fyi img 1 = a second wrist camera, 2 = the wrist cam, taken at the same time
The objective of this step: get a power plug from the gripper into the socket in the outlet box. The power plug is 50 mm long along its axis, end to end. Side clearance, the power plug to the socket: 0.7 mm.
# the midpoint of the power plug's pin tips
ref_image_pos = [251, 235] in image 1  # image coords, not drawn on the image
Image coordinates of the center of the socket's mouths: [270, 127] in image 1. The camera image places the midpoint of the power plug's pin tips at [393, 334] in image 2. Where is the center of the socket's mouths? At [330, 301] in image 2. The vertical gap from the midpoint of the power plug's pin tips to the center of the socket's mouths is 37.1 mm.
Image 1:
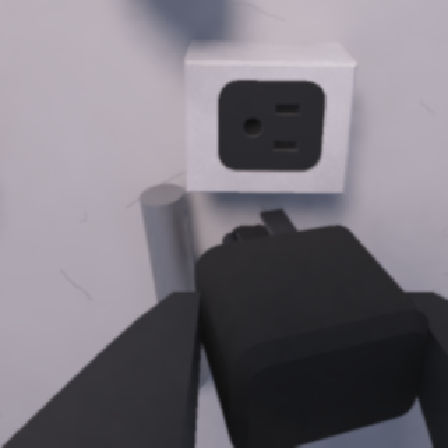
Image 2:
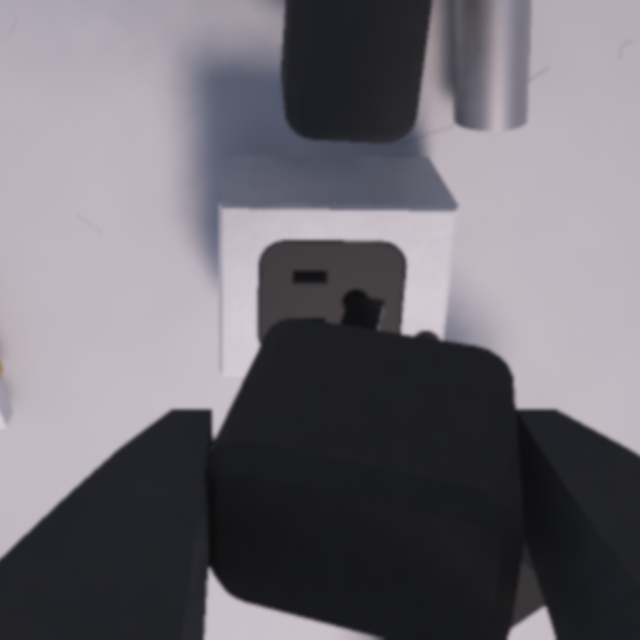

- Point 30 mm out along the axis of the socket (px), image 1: [279, 168]
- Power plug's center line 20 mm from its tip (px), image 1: [278, 284]
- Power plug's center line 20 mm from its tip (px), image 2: [380, 406]
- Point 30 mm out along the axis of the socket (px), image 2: [344, 383]
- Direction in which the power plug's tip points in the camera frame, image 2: [0.27, -0.31, 0.91]
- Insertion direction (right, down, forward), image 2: [0.00, -0.33, 0.94]
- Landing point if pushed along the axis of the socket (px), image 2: [365, 239]
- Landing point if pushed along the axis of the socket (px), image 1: [247, 172]
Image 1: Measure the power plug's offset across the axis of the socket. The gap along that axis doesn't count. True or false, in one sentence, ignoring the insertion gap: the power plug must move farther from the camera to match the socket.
False, it must not move farther from the camera.
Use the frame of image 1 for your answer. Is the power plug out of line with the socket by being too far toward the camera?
No
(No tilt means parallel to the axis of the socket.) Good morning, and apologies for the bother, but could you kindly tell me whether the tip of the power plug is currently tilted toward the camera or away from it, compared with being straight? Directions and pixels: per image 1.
Toward
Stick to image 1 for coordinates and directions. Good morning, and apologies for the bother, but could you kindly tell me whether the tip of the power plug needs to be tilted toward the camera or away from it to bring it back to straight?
Away
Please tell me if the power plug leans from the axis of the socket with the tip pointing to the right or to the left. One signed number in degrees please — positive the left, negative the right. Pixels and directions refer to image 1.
+16
